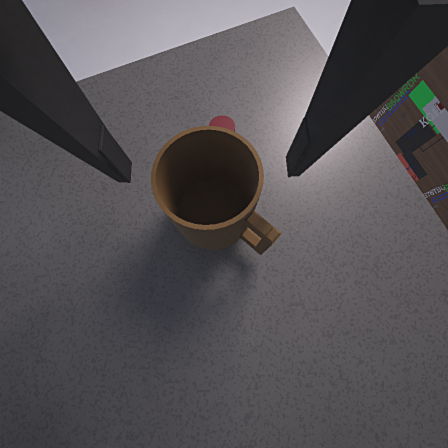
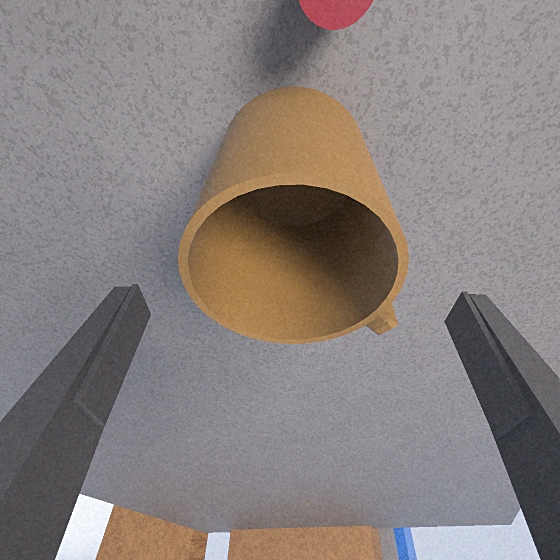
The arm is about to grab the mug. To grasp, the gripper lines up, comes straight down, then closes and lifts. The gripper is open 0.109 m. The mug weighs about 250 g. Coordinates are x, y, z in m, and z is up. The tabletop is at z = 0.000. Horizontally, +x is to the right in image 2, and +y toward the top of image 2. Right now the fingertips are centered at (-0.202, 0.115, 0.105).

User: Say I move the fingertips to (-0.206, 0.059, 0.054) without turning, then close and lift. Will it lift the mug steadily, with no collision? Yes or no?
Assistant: No

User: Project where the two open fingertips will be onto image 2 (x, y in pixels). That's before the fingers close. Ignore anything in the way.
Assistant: (195, 299) and (377, 303)

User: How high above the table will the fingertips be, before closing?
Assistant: 0.054 m

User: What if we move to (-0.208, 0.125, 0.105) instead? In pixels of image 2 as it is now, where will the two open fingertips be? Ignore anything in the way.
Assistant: (118, 280) and (443, 287)

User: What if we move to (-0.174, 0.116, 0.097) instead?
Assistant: (226, 284) and (521, 291)
